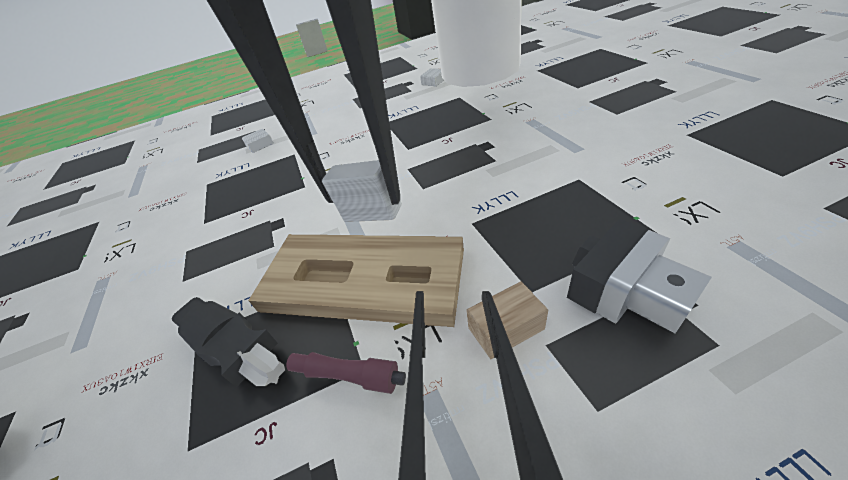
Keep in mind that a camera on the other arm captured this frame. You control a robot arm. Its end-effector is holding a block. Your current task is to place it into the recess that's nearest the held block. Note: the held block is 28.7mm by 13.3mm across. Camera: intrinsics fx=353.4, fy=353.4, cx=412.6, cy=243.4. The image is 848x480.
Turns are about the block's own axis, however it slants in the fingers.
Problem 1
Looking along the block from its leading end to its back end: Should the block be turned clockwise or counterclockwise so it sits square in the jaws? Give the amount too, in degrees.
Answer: 0°
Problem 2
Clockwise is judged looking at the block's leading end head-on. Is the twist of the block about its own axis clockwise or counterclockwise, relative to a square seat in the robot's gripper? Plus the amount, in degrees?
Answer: 0°
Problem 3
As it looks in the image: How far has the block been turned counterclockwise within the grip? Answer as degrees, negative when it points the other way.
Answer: 0
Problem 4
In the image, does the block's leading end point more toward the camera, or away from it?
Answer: away
